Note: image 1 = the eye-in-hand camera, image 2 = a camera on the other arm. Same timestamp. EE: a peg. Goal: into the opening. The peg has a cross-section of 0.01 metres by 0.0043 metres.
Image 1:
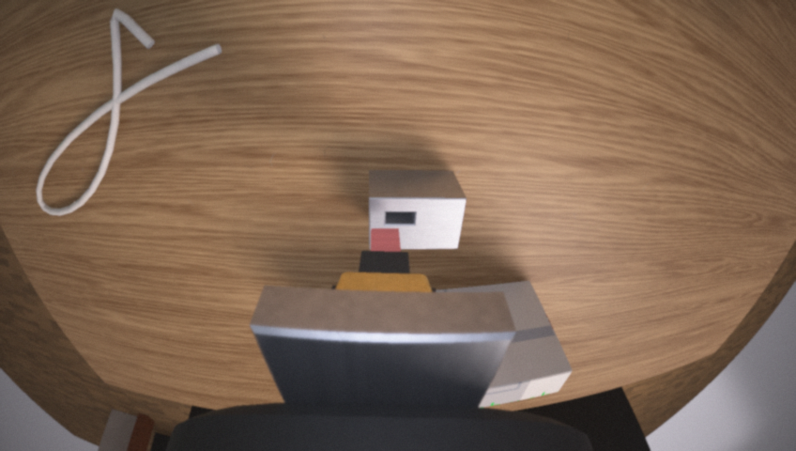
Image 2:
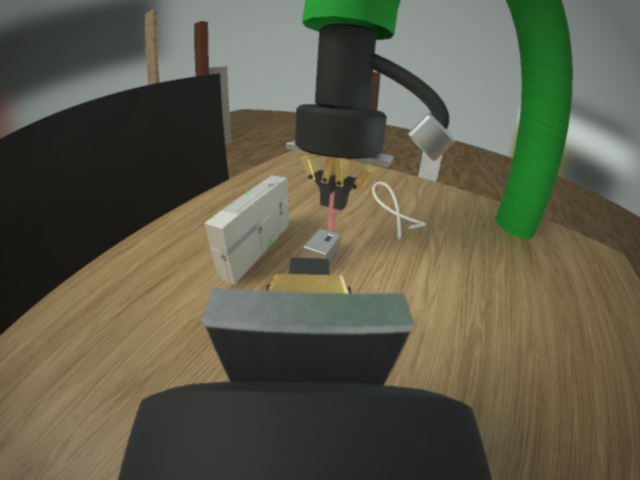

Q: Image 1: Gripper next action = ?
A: Shift the peg 6.4 mm right and 0.7 mm away from the camera. Then slide it straight in.
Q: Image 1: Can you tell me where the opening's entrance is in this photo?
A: (400, 218)
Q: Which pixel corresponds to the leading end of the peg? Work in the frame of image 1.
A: (384, 233)
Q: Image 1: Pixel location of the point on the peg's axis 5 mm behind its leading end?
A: (385, 241)
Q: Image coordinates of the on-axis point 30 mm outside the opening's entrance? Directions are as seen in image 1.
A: (407, 270)
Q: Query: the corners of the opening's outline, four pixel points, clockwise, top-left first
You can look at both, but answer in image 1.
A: (385, 212), (415, 212), (414, 224), (385, 224)
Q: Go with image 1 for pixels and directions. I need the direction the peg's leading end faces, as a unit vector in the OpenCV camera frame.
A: [-0.05, -0.55, 0.83]
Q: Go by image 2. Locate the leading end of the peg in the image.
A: (331, 227)
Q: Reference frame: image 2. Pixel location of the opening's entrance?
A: (328, 237)
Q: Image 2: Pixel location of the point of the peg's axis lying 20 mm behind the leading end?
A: (332, 210)
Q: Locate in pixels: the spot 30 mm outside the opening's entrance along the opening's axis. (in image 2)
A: (329, 212)
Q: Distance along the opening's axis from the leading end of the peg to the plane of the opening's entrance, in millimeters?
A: 9.3 mm
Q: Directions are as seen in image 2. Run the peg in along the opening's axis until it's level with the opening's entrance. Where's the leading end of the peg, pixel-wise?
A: (330, 234)
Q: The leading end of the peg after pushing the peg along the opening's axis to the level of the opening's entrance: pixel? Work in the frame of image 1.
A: (383, 219)
